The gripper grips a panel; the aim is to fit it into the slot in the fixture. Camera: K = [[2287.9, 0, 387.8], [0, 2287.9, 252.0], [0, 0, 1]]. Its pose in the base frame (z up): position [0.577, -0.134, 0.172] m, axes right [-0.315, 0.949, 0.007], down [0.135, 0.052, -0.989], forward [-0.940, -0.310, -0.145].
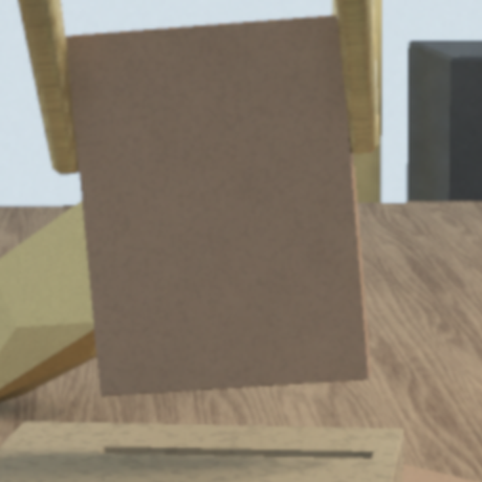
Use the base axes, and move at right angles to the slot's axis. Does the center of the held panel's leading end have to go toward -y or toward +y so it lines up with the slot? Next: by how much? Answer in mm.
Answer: +y, 0.1 mm
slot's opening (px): (236, 452)
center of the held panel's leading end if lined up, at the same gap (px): (236, 385)
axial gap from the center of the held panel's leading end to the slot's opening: 14.6 mm

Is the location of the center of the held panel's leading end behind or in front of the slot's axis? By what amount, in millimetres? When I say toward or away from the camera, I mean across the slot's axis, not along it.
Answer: behind, 0.1 mm

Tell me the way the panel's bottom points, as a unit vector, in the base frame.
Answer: [-0.01, 0.09, -1.00]

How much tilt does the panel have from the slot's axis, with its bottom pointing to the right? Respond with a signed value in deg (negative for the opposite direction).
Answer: 4.8
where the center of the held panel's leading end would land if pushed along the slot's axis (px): (236, 452)
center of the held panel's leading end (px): (236, 385)

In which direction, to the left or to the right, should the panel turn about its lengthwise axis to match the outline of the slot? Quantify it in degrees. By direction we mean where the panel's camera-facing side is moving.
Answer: right, 1.5°

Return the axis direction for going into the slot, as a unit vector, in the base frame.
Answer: [0.00, 0.00, -1.00]
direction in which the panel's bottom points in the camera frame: [0.08, 0.99, 0.13]

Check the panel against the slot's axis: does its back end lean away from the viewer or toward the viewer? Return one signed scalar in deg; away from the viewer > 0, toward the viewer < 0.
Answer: 1.2
